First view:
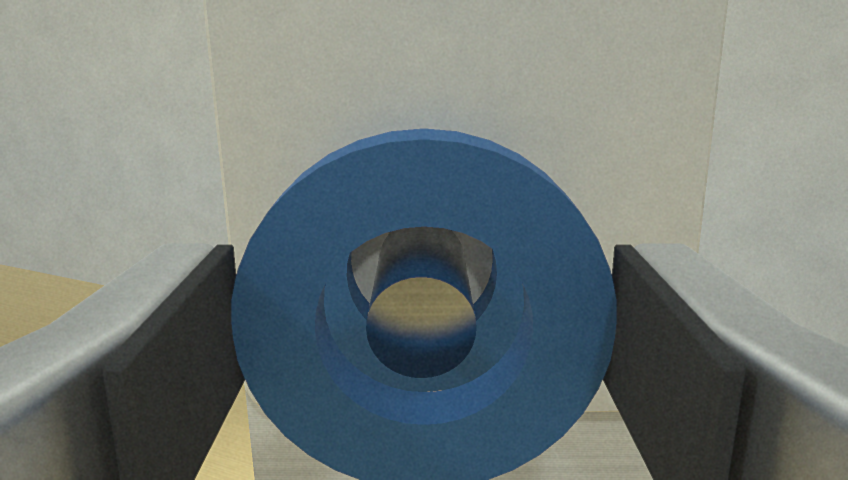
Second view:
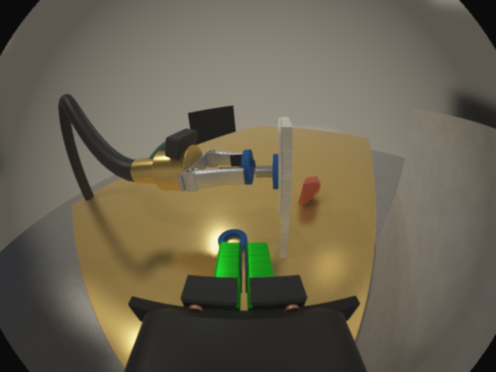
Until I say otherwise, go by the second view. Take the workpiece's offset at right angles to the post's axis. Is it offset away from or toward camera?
Toward

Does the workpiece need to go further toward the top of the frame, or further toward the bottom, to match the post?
Further toward the bottom

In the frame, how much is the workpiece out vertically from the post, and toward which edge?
7 mm, toward the top edge

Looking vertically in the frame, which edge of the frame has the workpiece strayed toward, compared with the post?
The top edge
